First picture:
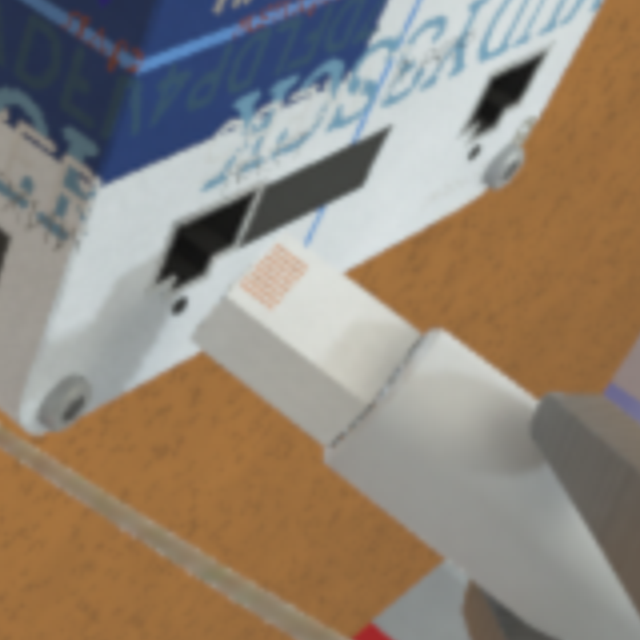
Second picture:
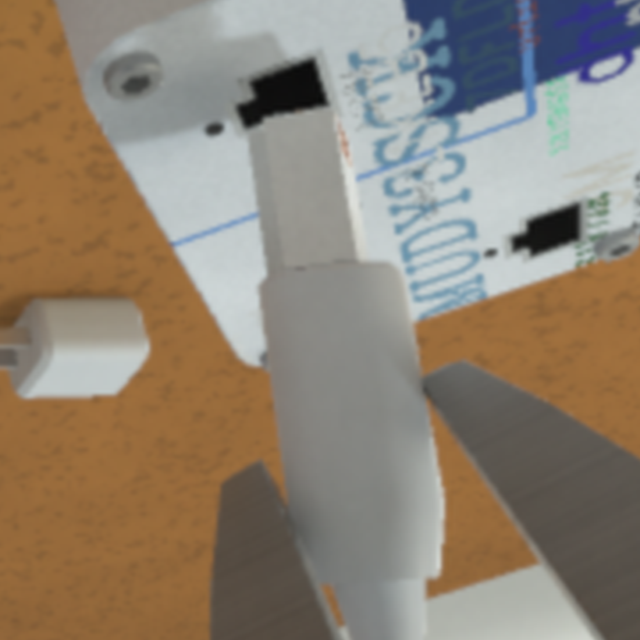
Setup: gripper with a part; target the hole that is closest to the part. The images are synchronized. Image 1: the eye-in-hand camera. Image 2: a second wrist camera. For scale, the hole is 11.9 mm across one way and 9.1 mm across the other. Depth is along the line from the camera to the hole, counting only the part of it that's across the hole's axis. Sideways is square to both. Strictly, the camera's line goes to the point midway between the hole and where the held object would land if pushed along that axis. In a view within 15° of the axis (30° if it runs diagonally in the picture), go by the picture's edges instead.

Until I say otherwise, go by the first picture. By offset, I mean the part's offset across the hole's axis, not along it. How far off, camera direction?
3 mm too close to the camera.

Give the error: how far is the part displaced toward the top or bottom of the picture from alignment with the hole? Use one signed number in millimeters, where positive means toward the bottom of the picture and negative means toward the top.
+2 mm

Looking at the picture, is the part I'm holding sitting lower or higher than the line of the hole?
lower

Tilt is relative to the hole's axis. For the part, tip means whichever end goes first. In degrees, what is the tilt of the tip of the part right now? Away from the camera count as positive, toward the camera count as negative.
-18°

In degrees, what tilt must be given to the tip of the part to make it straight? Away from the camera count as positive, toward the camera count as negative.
+18°

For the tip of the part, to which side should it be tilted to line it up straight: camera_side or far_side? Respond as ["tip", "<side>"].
["tip", "far_side"]

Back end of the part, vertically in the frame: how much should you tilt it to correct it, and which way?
2°, up
